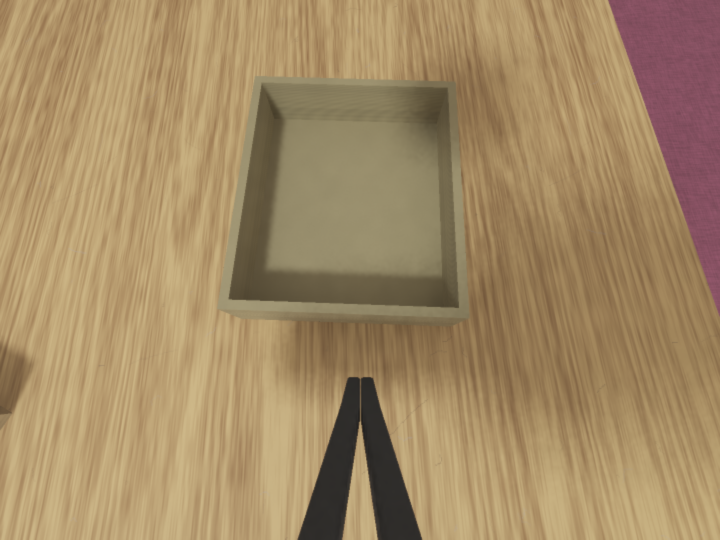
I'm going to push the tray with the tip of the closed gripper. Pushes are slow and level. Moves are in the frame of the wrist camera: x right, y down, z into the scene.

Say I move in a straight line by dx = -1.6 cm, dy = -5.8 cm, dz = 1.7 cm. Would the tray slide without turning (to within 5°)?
No
